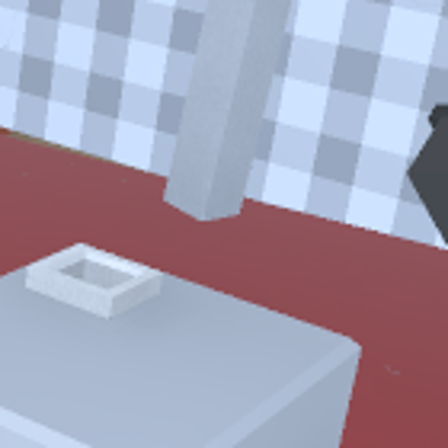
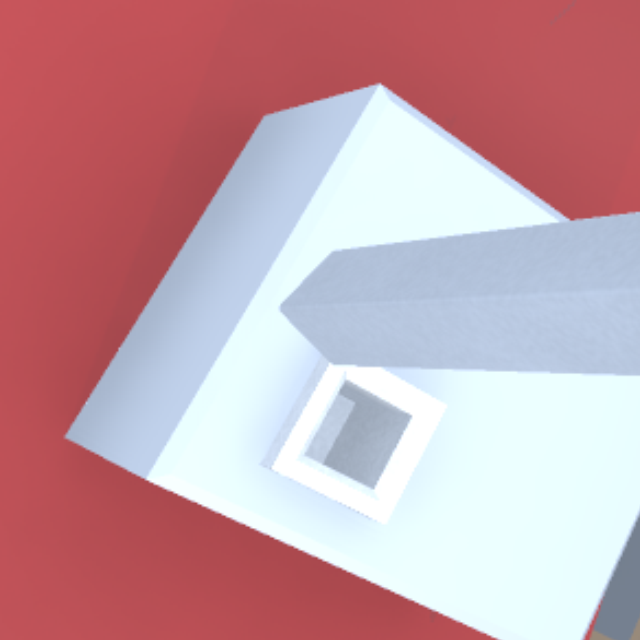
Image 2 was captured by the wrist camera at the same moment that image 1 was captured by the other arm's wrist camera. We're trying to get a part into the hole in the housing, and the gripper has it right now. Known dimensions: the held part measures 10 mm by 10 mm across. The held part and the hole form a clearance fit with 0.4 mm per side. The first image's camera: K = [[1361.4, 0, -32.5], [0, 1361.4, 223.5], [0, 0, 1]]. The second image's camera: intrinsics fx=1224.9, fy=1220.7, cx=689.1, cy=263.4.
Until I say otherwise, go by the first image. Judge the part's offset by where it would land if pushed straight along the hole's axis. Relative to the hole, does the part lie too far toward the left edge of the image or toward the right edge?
It lies too far toward the right edge.
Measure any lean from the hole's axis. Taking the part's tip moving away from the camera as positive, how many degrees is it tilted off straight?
3°
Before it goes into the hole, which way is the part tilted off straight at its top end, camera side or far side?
Camera side
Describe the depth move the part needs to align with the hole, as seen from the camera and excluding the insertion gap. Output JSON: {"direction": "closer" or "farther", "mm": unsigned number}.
{"direction": "closer", "mm": 9}
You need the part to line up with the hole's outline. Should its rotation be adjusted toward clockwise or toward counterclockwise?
It should be adjusted toward counterclockwise.
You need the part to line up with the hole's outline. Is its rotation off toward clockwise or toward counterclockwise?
It's off toward clockwise.
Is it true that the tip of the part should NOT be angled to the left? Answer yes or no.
yes
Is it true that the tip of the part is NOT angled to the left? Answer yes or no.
no
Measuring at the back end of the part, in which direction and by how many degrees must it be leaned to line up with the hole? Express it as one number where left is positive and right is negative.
+3°
